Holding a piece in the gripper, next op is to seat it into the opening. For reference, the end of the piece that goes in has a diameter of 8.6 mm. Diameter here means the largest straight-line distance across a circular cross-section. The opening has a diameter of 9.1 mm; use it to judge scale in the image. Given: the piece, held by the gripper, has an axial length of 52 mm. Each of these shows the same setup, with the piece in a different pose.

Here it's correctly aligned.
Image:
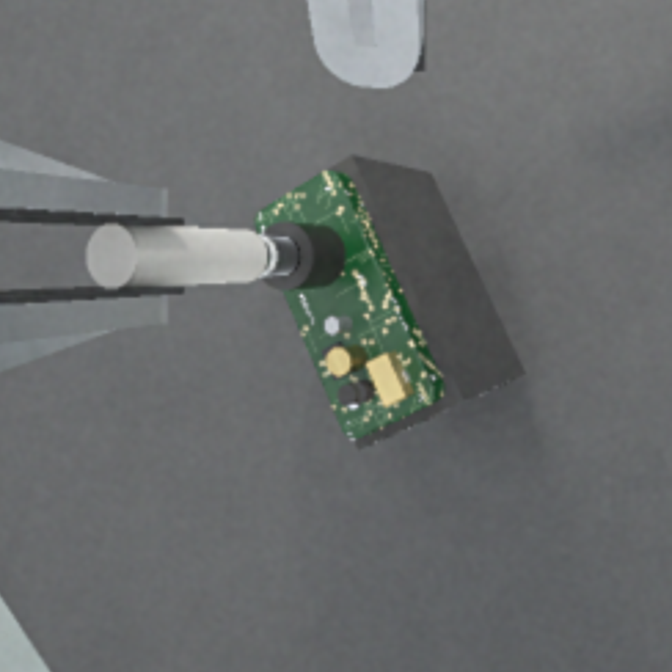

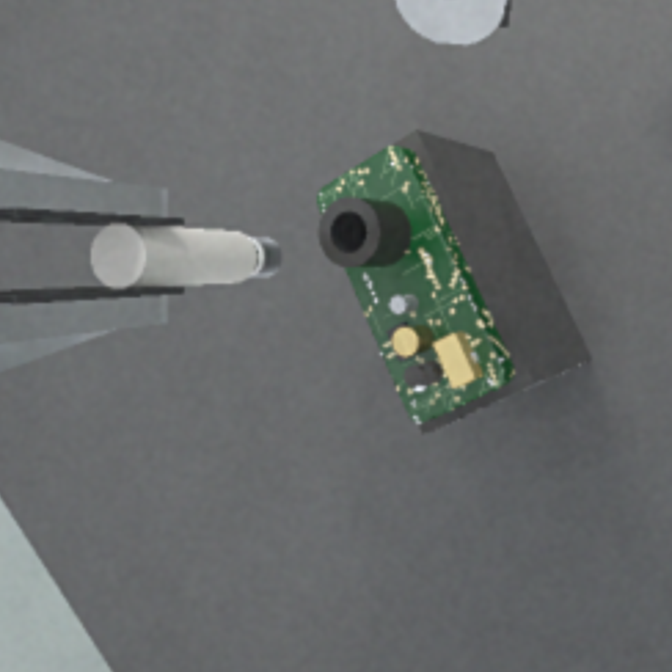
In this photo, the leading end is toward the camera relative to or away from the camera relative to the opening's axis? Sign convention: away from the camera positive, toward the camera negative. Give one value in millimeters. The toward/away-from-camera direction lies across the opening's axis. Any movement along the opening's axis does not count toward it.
20
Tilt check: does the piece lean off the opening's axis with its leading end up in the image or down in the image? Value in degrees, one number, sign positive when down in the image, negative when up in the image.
1
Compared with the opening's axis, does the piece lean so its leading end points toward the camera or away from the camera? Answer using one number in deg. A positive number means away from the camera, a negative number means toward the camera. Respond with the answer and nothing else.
9
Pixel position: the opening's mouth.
[348, 232]
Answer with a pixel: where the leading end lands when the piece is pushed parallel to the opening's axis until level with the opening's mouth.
[268, 257]
